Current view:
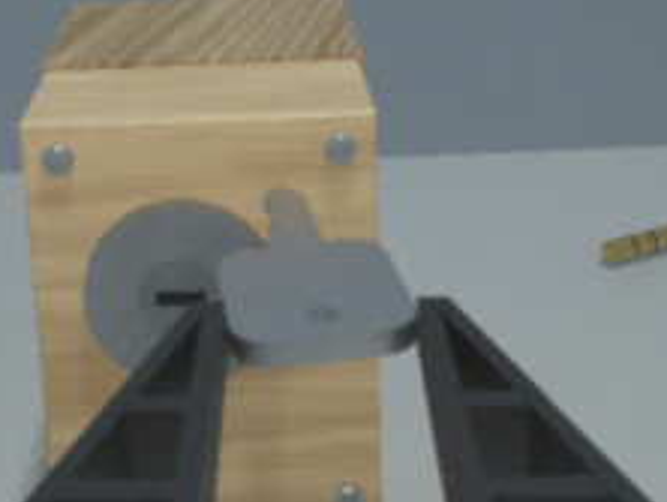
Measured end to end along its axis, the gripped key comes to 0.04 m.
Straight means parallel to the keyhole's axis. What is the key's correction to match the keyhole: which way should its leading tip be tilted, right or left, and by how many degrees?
Right, 6 degrees
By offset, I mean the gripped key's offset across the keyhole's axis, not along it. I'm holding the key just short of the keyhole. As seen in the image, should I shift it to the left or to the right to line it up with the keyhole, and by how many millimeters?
To the left, 14.0 mm
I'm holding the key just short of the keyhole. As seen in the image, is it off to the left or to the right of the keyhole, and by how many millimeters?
To the right, 14.0 mm
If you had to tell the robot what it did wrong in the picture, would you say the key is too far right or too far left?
I'd say it's too far right.
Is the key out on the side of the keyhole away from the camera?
No
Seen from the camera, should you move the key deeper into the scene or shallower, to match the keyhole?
Deeper
